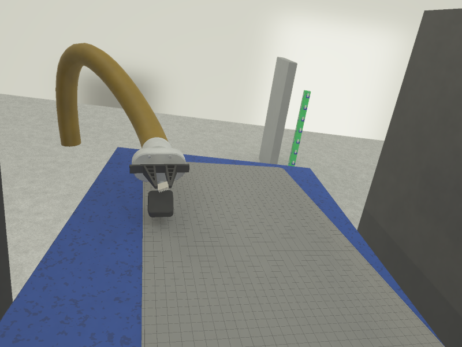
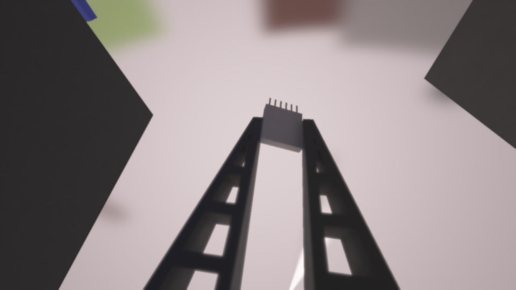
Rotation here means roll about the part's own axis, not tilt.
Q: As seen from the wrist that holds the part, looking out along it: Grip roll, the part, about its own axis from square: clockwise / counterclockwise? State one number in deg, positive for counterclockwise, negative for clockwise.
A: -18
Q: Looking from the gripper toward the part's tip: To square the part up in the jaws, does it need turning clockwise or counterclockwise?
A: counterclockwise
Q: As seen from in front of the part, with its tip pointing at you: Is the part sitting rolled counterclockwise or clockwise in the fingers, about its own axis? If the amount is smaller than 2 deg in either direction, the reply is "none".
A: counterclockwise
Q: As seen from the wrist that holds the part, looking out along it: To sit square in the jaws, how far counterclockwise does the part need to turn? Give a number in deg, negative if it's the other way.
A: 18
